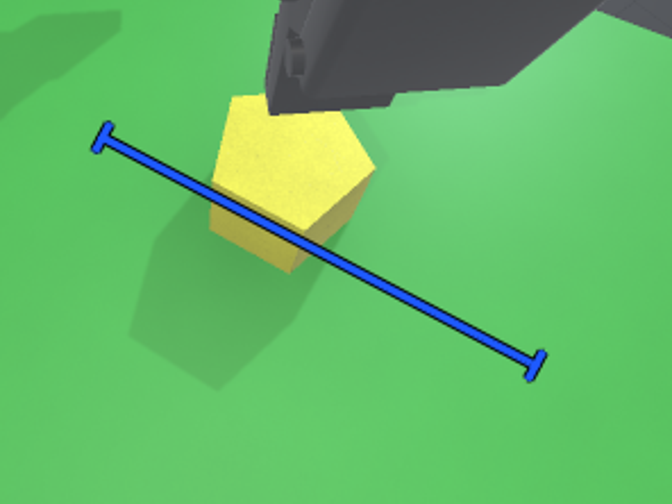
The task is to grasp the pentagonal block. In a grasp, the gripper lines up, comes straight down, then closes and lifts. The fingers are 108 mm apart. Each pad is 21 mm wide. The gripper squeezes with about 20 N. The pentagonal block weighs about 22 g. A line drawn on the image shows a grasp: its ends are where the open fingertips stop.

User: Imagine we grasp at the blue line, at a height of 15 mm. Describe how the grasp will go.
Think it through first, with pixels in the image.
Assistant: Open fingertips: [102, 137] and [535, 365]
Way in: clear.
The fingers overlap it by 12 mm from their tips.
Width at the pads: 29 mm
Once gripped, the pads press on it about 20° from head-on.
Weight: about 22 g
Center of mass: [283, 178], 11 mm horizontally from the middle of where it's gripped
The pads can hold that.
Answer: It's held firmly, and lifts cleanly.
